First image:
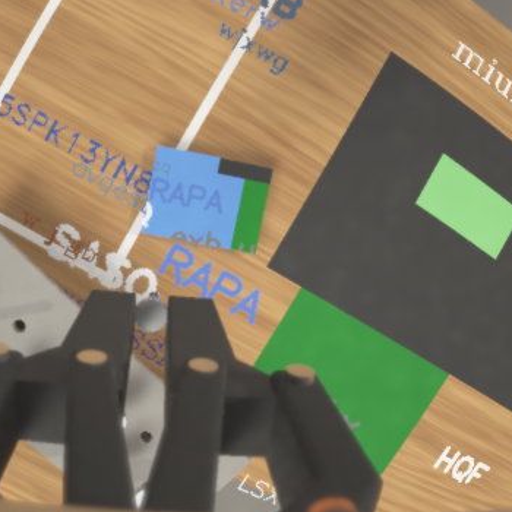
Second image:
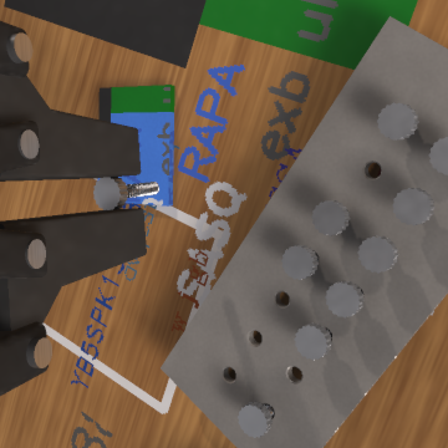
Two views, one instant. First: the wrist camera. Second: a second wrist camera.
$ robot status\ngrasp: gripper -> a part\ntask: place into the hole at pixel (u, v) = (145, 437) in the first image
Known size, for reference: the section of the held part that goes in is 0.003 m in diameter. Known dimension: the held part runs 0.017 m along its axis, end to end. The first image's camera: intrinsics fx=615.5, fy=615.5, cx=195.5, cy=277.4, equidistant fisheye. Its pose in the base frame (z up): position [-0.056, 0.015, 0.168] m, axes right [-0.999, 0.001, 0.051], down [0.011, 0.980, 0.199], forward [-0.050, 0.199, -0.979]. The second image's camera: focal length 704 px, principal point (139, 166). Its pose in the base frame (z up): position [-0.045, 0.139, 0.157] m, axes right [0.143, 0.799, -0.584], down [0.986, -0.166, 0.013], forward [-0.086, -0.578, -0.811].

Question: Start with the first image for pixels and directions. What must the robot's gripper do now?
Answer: Move the part 44.6 mm away from the camera. Then push it straight in.
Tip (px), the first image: (154, 297)
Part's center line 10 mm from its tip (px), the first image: (152, 307)
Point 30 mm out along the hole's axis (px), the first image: (142, 492)
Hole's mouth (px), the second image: (372, 170)
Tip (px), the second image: (154, 188)
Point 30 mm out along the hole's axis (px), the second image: (317, 173)
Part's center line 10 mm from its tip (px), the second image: (128, 191)
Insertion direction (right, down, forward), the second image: [0.58, -0.01, 0.81]
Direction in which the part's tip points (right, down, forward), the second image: [0.58, -0.04, 0.81]
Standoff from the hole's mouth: 15.2 mm
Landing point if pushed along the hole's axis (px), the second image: (189, 185)
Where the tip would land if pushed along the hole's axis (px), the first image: (155, 283)

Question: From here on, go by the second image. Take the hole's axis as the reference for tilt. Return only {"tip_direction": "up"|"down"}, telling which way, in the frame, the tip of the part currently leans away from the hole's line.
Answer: {"tip_direction": "up"}
